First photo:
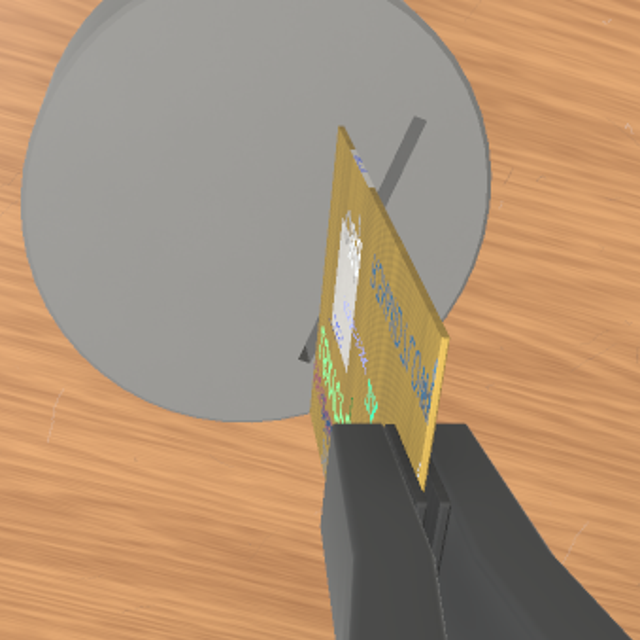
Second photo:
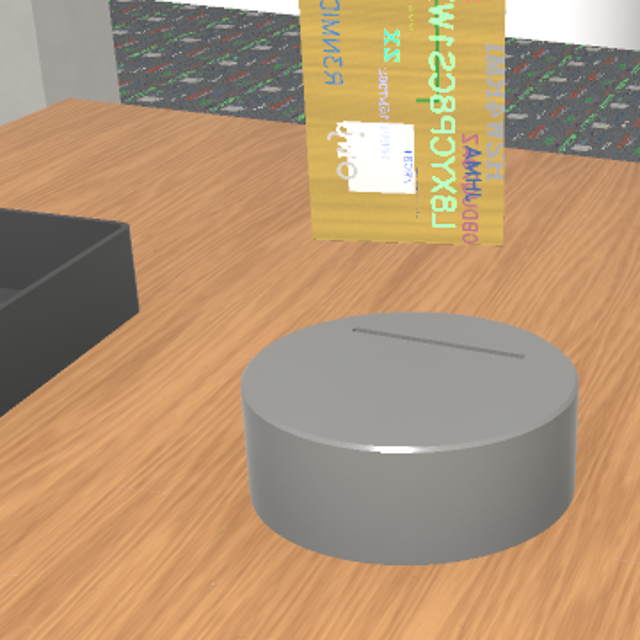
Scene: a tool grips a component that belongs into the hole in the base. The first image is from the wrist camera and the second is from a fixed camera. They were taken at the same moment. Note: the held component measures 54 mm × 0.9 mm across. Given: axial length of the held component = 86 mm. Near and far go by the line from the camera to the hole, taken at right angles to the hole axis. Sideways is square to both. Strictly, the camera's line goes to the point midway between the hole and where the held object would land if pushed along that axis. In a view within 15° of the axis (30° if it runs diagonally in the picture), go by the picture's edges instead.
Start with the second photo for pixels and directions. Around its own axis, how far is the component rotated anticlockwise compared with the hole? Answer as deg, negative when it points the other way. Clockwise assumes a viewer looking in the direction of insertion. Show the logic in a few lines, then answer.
Across its leading end, its midline runs from (317, 239) to (498, 245)
Matched to the hole, that would run from (326, 230) to (492, 255)
So it's rolled about 19° anticlockwise
So: 19
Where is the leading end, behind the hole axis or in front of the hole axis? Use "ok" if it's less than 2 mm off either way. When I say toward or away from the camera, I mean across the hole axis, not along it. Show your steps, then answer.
The second photo: leading end at (408, 242), hole at (437, 343)
The first photo: leading end at (325, 278), hole at (358, 247)
Let g be the gap along the axis, d the offset away from the second photo's camera, and s the offset to the right in the second photo
s ≈ -7.9 mm
In the second photo it looks 28.7 mm out along the axis: 0.92 g + 0.39 d = 28.7
In the first photo it looks -7.4 mm across the axis (right is positive): 0.92 d - 0.39 s = -7.4
Solving: g = 36.0 mm, d = -11.4 mm
So: In front
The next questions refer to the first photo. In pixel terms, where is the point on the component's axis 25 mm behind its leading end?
(343, 335)
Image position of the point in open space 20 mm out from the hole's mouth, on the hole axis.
(373, 283)
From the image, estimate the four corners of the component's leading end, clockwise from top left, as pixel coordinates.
(337, 133), (342, 133), (314, 405), (310, 404)
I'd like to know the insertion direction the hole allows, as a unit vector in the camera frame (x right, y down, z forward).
[0.03, -0.54, 0.84]
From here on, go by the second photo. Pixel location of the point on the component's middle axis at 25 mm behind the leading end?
(406, 157)
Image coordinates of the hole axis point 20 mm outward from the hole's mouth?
(436, 281)
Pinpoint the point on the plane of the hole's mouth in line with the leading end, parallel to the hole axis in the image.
(411, 358)
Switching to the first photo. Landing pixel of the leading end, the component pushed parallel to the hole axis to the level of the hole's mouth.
(304, 213)
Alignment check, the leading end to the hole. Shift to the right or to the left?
Right
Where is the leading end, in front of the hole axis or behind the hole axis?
In front
